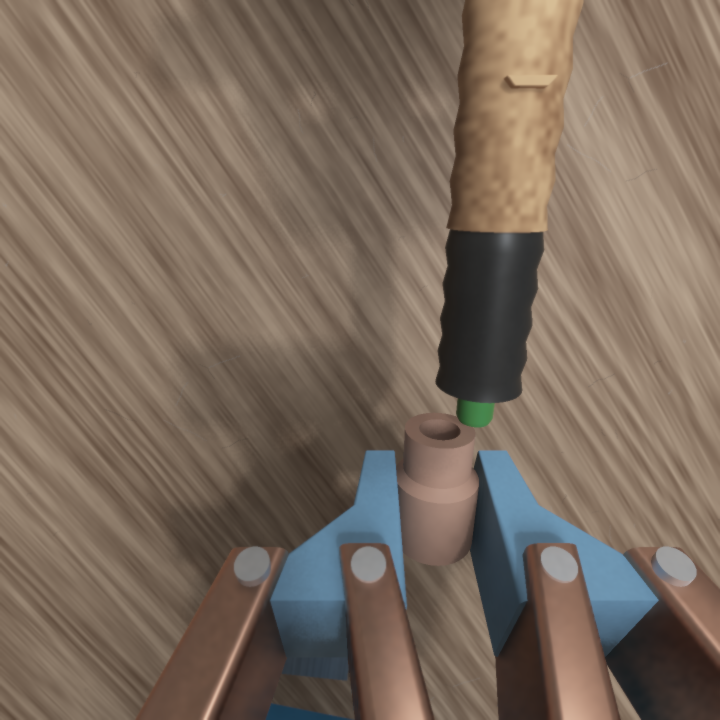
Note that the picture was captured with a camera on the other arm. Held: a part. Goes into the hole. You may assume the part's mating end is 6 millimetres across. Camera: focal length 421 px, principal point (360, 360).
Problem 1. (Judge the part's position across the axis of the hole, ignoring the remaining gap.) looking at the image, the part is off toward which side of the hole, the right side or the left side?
the right side

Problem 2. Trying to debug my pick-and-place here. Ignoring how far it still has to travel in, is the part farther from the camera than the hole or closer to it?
Farther

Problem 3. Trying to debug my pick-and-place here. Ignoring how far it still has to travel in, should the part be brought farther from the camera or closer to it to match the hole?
Closer

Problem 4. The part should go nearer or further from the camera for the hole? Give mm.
Nearer, 2.2 mm.
